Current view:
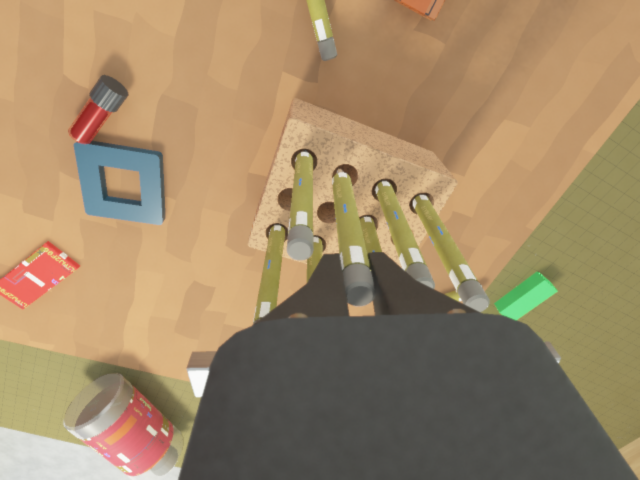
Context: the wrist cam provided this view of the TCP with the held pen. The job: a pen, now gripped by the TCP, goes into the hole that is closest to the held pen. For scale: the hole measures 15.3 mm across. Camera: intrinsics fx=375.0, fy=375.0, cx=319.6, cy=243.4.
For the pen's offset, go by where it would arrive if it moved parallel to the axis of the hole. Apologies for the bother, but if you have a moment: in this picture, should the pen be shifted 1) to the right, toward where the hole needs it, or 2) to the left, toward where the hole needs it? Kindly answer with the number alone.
1
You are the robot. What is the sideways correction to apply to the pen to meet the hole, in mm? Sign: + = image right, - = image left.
+2.5 mm
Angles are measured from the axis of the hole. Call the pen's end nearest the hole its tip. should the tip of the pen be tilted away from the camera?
no
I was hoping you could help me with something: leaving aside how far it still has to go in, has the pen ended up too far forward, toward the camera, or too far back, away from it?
forward
